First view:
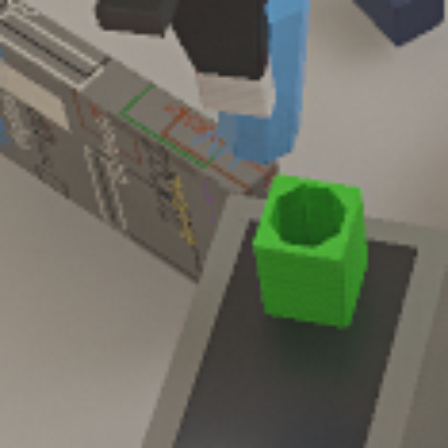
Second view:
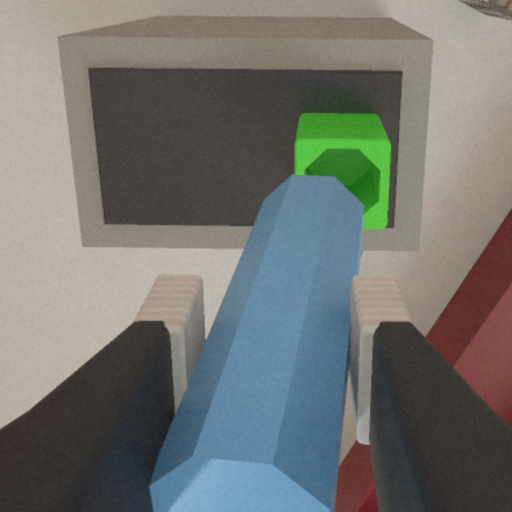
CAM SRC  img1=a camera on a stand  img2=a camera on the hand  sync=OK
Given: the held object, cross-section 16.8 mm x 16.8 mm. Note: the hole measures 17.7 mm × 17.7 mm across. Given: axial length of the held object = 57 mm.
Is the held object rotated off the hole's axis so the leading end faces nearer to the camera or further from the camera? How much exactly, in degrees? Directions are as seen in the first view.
9° further
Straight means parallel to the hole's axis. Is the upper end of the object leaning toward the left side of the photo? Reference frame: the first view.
No
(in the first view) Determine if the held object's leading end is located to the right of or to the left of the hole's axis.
left
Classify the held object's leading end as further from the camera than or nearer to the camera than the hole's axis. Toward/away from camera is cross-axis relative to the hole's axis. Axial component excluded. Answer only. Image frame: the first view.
nearer
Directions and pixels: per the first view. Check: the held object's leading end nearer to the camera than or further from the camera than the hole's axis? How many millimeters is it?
3 mm nearer
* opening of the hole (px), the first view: (307, 215)
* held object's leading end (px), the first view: (259, 129)
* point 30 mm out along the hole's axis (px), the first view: (298, 139)
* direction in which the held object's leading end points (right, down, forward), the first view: [-0.09, 0.48, 0.87]
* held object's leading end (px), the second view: (313, 220)
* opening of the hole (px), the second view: (341, 185)
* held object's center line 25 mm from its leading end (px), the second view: (291, 309)
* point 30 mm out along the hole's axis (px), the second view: (346, 233)
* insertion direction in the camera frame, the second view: [0.02, -0.32, 0.95]
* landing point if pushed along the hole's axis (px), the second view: (315, 158)
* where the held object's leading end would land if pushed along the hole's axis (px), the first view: (275, 232)
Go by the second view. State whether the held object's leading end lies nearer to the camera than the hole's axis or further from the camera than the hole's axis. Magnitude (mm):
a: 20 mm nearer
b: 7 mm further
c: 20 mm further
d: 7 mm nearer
d
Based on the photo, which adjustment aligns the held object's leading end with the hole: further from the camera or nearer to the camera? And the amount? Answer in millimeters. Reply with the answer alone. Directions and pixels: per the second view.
7 mm further
